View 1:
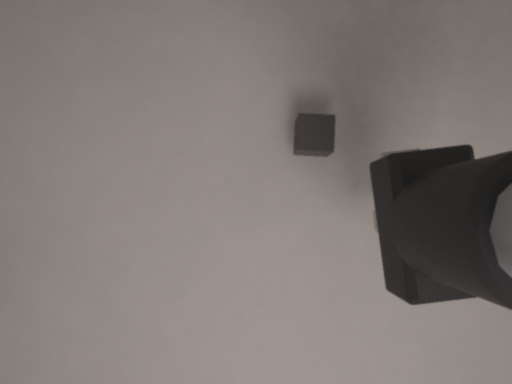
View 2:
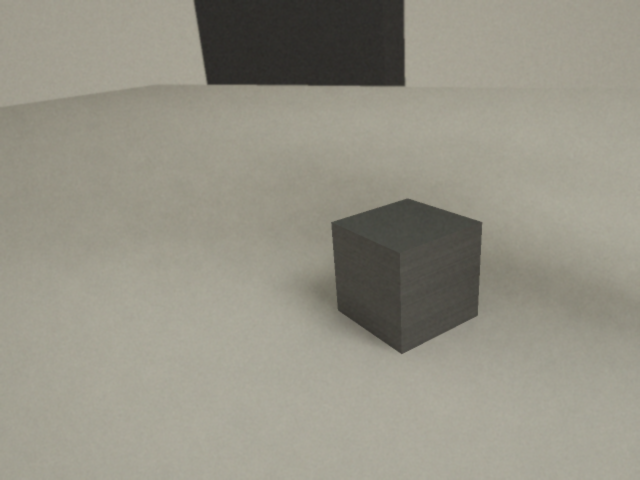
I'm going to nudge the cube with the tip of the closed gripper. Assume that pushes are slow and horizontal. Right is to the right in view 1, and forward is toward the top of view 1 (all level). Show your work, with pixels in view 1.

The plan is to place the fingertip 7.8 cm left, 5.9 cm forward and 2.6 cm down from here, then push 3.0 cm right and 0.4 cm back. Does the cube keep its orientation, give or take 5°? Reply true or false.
Center of mass: (313, 135)
Path: (273, 148) to (309, 152)
Looking along the push, its line passes 1.3 cm right of the center of mass.
Pushing on the right turns it counterclockwise.
Answer: false
